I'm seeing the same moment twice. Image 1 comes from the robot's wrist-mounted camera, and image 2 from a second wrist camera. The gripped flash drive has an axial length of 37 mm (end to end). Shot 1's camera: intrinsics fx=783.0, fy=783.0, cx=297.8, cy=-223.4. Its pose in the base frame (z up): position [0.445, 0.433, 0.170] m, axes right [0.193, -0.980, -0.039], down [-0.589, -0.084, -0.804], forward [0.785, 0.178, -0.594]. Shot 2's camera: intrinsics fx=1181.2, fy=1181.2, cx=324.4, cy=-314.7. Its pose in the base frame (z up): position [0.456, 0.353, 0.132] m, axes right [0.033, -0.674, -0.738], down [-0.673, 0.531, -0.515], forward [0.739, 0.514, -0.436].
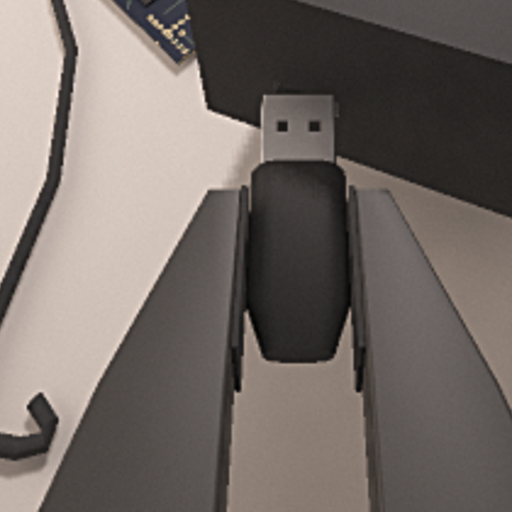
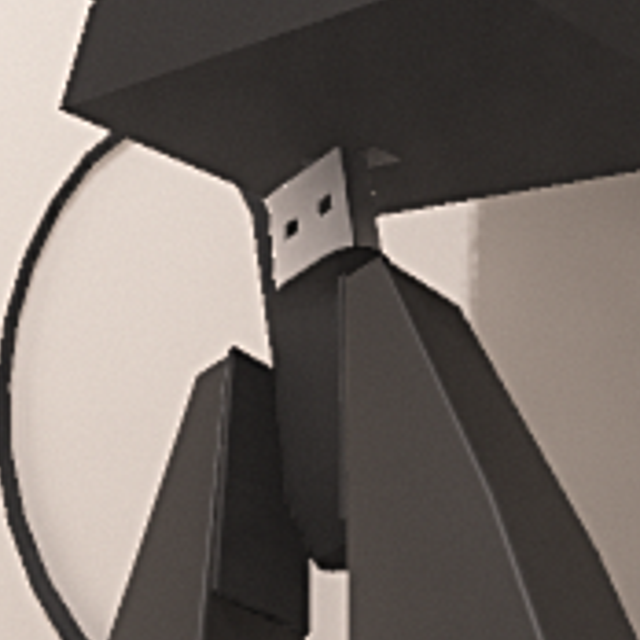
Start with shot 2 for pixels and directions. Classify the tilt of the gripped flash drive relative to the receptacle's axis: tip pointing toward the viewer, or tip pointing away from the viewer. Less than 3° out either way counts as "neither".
away
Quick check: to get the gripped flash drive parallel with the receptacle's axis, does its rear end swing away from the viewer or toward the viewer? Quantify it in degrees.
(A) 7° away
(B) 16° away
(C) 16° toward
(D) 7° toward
B
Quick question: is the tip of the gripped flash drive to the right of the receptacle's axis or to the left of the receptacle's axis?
left
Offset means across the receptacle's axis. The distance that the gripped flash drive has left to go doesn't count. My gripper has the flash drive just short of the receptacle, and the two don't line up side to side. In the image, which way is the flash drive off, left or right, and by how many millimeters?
Left, 3.5 mm
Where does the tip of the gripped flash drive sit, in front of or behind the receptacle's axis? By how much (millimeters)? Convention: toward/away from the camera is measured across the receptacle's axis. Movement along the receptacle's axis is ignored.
in front, 2.8 mm
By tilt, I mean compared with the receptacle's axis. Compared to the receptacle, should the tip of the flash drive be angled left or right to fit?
Right.
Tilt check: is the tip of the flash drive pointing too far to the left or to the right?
left
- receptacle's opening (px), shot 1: (306, 99)
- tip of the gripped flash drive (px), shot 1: (298, 100)
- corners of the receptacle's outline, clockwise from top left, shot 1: (272, 80), (339, 102), (339, 118), (274, 95)
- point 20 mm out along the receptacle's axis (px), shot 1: (261, 208)
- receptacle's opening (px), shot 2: (349, 161)
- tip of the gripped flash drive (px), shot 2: (316, 176)
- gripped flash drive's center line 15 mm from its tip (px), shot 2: (333, 308)
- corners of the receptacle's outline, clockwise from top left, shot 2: (299, 161), (370, 145), (401, 160), (329, 175)
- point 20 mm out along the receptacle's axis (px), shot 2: (323, 351)
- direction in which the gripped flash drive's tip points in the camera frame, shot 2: [-0.12, -0.57, 0.81]
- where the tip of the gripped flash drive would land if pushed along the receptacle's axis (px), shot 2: (321, 148)
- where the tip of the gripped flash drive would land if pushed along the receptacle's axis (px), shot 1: (304, 84)
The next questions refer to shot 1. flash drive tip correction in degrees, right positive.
21
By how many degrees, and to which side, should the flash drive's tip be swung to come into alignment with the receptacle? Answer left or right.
21 degrees, right
